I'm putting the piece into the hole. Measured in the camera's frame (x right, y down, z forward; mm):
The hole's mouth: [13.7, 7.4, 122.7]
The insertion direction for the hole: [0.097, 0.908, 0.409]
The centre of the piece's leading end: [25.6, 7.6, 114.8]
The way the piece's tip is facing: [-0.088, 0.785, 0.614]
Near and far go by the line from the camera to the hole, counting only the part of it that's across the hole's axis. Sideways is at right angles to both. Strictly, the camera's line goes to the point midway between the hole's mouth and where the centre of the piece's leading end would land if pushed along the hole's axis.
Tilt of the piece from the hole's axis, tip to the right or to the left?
left
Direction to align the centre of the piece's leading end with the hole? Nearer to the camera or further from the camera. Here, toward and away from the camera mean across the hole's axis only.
further
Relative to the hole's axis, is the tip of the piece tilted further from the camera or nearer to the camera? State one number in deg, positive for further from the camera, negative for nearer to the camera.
12
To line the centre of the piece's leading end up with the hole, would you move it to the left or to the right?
left
